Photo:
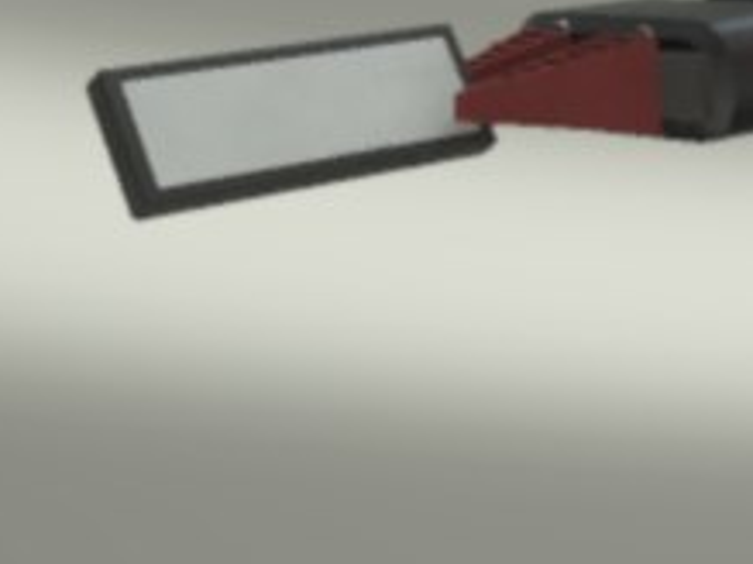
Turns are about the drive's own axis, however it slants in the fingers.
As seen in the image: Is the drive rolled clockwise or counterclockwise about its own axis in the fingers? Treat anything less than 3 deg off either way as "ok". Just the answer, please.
Counterclockwise
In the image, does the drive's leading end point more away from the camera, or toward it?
Toward
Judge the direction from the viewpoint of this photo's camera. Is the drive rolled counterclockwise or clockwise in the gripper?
Counterclockwise
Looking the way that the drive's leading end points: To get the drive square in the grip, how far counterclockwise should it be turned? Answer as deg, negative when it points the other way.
30
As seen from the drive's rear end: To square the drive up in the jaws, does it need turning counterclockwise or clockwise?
Counterclockwise
